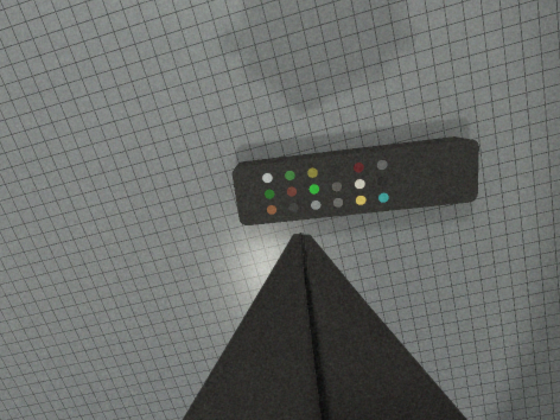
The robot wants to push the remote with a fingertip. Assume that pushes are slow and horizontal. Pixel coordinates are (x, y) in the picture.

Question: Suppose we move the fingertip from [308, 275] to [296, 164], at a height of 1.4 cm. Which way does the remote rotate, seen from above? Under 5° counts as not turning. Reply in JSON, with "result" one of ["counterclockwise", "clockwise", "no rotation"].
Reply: {"result": "clockwise"}
